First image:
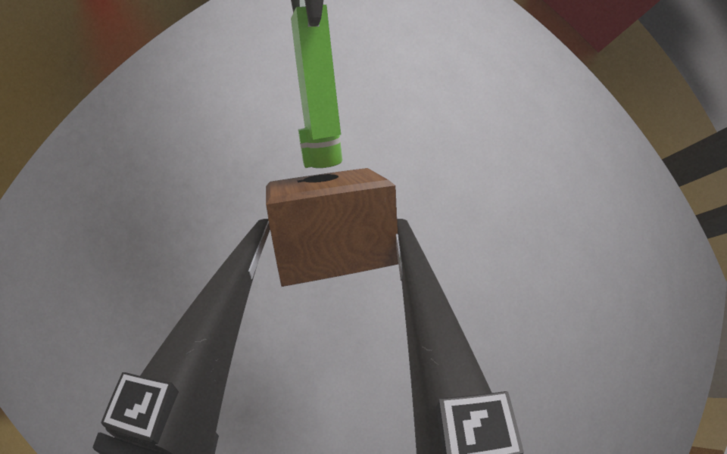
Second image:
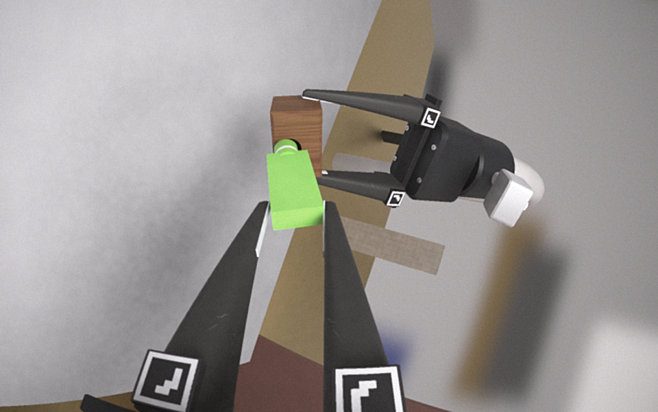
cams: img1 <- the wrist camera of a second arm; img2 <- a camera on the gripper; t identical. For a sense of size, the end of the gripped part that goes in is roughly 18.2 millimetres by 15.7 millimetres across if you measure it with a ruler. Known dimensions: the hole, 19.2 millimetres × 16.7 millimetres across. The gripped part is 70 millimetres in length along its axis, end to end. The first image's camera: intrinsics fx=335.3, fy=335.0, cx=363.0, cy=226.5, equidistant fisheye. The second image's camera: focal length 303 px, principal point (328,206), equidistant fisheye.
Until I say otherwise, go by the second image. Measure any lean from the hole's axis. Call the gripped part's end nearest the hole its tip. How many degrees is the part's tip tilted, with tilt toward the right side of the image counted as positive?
-6°
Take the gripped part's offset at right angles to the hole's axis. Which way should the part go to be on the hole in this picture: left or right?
right
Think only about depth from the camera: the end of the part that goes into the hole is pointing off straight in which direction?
Toward the camera
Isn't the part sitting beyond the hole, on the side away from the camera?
No
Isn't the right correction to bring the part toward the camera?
No
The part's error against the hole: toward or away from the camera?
Toward
